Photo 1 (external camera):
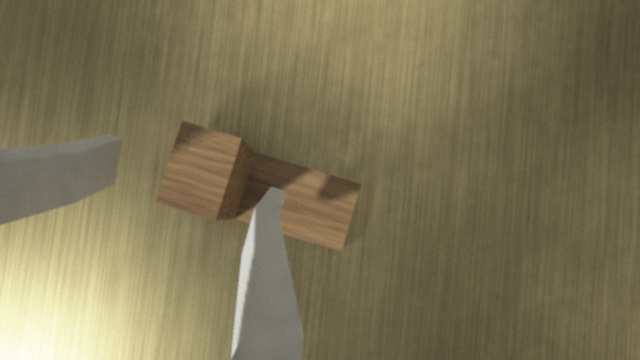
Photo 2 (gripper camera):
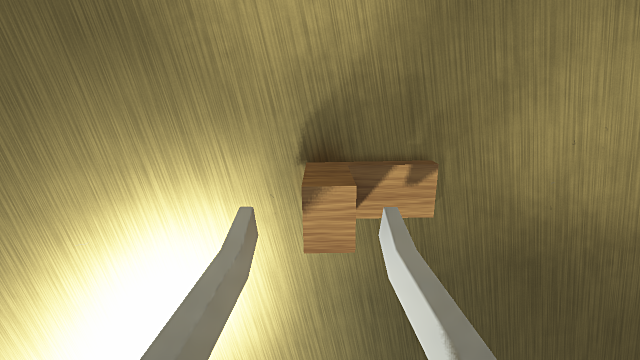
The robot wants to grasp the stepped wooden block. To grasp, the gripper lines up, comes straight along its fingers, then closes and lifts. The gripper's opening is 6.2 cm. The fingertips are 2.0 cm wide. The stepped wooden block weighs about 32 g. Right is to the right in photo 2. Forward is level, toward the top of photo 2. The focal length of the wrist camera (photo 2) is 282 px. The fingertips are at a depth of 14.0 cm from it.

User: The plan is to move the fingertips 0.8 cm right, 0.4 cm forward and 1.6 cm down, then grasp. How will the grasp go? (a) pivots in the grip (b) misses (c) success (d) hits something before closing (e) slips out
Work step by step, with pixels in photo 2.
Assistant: Open fingertips: (275, 202) and (389, 202)
Their height above the table: 1.9 cm
Way in: clear.
The fingers overlap it by 3.2 cm from their tips.
Width at the pads: 2.3 cm
Once gripped, the pads press on it head-on.
Weight: about 32 g
Center of mass: (348, 197)
The pads can hold that.
Answer: c
